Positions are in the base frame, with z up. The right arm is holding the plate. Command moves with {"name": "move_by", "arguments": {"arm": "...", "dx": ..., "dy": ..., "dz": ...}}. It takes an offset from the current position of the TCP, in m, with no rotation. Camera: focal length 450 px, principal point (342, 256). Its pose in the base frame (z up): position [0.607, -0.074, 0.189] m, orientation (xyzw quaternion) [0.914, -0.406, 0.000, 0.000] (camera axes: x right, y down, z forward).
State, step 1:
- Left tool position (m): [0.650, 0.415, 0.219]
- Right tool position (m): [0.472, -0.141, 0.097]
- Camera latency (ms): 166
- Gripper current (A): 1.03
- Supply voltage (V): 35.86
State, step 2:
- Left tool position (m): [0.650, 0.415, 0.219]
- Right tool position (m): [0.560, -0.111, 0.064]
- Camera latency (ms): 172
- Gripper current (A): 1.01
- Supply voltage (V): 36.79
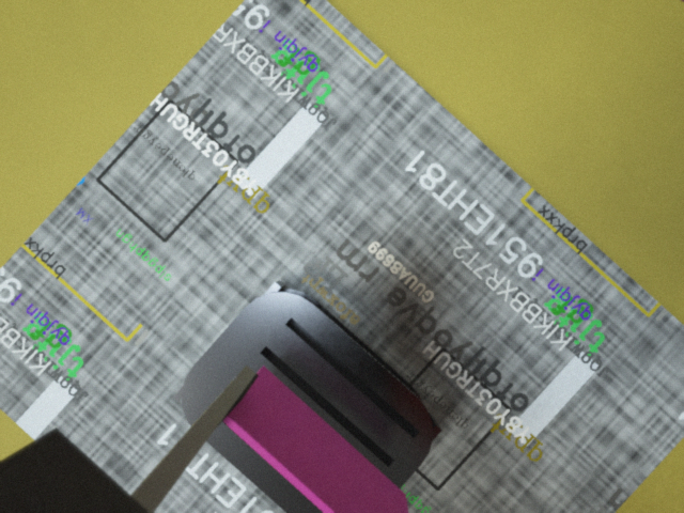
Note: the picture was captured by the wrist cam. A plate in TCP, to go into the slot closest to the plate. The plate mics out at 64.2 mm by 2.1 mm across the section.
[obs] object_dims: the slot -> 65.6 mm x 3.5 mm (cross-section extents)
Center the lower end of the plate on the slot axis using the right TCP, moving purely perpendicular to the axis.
{"name": "move_by", "arguments": {"arm": "right", "dx": 0.000, "dy": 0.003, "dz": 0.000}}

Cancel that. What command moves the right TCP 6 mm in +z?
{"name": "move_by", "arguments": {"arm": "right", "dx": 0.000, "dy": 0.000, "dz": 0.006}}
